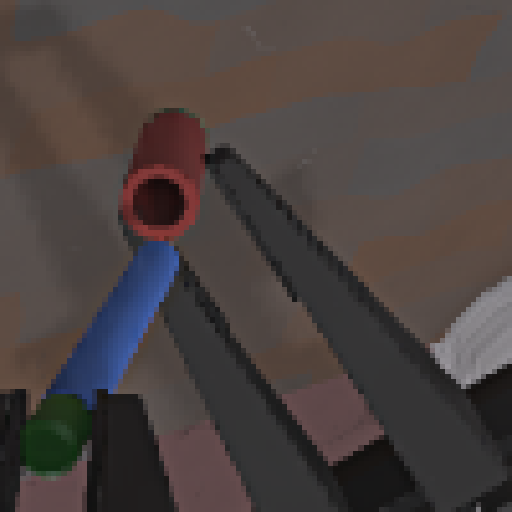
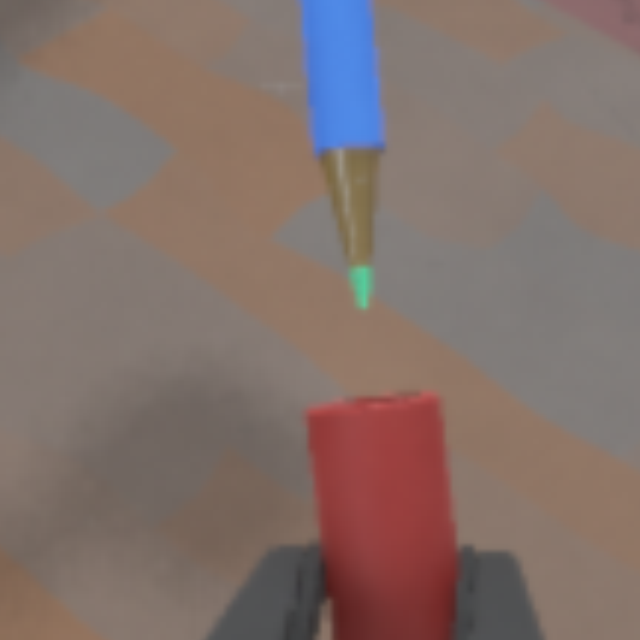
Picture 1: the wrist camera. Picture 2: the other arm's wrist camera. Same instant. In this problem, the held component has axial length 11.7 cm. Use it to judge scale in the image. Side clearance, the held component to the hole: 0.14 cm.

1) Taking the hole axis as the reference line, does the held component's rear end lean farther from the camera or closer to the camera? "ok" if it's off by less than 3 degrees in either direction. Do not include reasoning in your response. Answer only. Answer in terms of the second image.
farther
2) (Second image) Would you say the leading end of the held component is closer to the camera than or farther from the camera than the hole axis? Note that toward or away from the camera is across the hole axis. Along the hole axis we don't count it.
closer
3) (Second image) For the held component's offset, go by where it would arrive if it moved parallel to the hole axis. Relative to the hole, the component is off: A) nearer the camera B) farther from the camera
A
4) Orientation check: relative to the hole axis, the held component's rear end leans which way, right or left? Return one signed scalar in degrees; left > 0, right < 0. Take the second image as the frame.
-1
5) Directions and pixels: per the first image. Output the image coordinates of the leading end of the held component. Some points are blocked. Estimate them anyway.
[170, 239]
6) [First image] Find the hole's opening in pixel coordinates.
[159, 203]
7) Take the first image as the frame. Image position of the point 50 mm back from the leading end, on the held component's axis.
[129, 308]
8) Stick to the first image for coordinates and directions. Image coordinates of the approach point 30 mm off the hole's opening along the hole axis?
[146, 255]
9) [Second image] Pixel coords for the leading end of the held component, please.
[364, 309]
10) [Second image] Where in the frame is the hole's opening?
[372, 400]
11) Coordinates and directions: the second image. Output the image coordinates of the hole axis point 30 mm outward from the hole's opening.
[343, 137]
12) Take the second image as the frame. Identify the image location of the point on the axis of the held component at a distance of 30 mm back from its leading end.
[339, 46]
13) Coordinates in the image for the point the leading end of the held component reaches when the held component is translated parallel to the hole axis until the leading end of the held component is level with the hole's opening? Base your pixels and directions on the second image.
[374, 403]
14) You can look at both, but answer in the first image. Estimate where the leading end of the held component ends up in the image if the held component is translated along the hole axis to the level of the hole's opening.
[174, 221]
